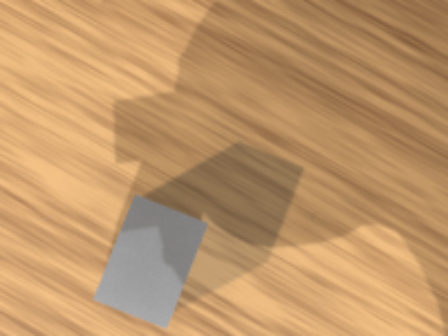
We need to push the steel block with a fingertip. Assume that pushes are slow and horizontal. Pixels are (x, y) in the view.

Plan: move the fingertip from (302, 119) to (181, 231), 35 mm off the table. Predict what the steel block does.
It slides along with almost no turn.
